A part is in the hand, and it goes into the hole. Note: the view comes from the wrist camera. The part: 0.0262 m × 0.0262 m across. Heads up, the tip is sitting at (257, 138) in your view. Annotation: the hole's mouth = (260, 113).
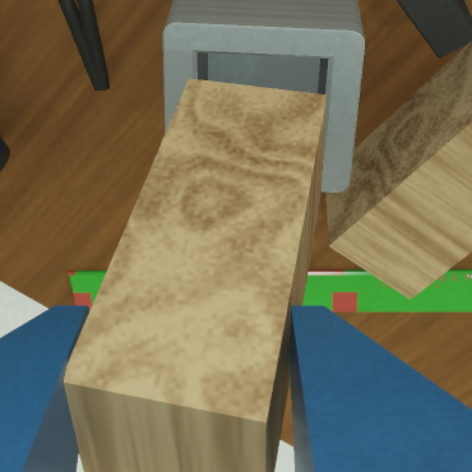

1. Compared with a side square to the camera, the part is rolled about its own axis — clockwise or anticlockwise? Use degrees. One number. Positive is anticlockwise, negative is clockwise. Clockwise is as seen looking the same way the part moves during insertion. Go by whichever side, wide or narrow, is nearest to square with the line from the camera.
12

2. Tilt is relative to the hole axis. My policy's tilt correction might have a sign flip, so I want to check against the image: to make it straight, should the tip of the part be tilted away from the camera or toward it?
The tip should be tilted away from the camera.

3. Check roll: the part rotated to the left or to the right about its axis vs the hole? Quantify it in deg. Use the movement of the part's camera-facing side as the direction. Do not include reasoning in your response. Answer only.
1 degree left

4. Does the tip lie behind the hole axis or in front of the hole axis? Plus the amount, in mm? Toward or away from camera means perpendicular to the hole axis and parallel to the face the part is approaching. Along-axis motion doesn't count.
3.0 mm in front

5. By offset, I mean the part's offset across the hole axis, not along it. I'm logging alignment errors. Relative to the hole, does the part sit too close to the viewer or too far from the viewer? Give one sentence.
It sits too close to the viewer.

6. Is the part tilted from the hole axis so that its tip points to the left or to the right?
Right

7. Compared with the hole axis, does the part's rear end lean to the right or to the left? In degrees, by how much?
8 degrees left

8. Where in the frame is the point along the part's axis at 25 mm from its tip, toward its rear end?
(229, 237)

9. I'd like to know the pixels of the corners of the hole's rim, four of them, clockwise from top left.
(196, 54), (328, 61), (319, 167), (197, 160)

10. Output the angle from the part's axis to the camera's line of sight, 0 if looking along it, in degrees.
44

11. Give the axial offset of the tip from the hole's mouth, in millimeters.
13.5

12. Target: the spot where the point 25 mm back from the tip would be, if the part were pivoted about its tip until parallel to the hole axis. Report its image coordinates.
(251, 226)

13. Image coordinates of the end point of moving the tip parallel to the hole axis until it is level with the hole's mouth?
(259, 101)

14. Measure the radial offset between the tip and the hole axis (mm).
3.0
